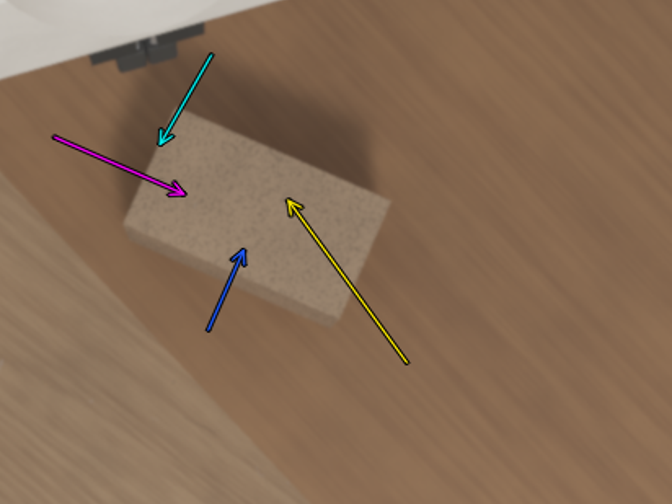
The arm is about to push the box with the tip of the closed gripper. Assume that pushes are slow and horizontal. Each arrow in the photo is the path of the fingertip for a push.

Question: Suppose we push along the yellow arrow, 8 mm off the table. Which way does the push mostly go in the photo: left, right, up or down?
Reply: up

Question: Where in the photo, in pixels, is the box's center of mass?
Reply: [255, 221]

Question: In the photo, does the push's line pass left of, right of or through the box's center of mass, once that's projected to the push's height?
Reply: Right of it

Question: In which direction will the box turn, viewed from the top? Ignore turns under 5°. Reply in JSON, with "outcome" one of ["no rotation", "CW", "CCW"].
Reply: {"outcome": "CCW"}
